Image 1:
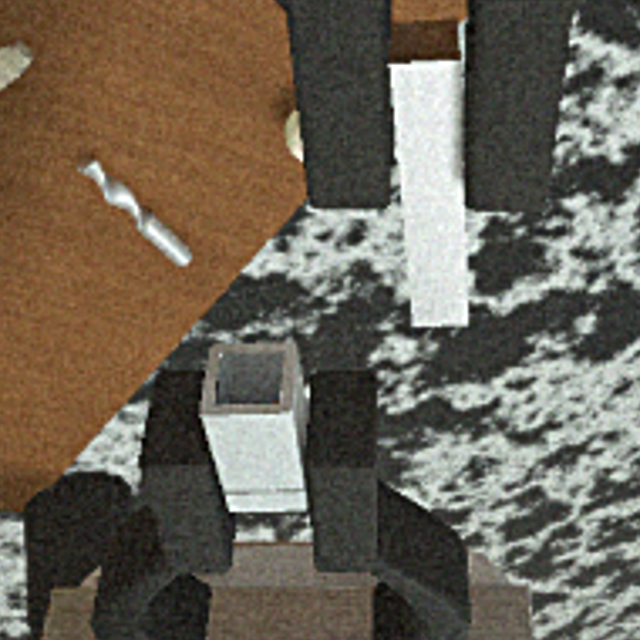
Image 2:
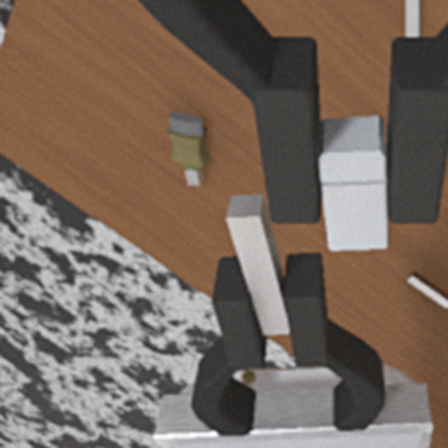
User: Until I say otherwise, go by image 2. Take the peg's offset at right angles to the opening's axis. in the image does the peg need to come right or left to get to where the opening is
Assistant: right
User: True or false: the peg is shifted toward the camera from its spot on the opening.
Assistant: False
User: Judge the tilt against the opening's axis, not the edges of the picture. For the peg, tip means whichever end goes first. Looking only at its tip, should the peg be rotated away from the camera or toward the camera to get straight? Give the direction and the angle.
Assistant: Toward the camera, 3°
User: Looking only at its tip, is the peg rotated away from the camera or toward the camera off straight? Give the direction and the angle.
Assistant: Away from the camera, 3°
